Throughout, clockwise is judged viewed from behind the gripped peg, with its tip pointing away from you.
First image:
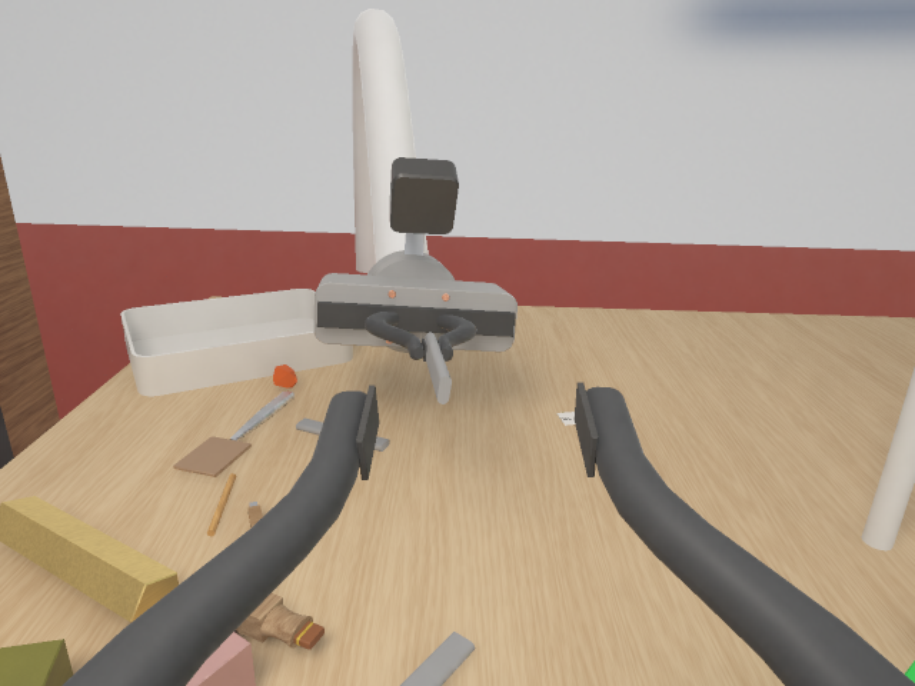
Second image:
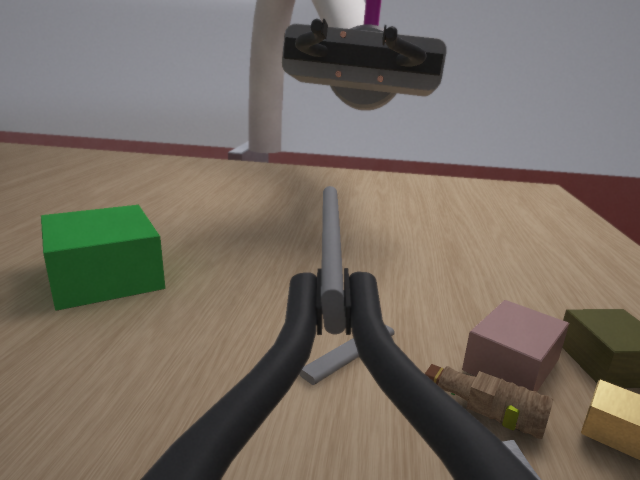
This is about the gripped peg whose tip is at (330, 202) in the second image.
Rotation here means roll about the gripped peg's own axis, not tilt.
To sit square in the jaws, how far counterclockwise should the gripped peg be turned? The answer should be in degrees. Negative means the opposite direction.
-4

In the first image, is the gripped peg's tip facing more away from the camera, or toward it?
toward

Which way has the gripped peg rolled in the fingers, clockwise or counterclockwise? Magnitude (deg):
counterclockwise, 4 deg
